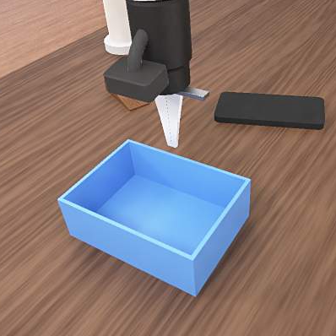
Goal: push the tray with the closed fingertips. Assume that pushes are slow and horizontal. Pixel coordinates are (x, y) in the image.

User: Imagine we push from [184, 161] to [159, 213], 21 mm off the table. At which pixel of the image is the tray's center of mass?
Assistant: [158, 213]

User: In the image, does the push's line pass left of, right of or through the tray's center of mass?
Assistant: Through it

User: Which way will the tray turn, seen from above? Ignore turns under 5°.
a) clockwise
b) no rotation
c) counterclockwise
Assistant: b
